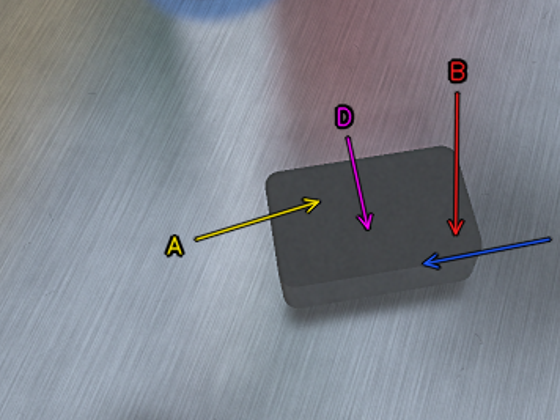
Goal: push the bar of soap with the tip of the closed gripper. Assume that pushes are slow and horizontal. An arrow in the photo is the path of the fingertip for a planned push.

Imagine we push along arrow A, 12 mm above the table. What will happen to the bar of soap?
It slides, and turns clockwise by about 15° (seen from above).
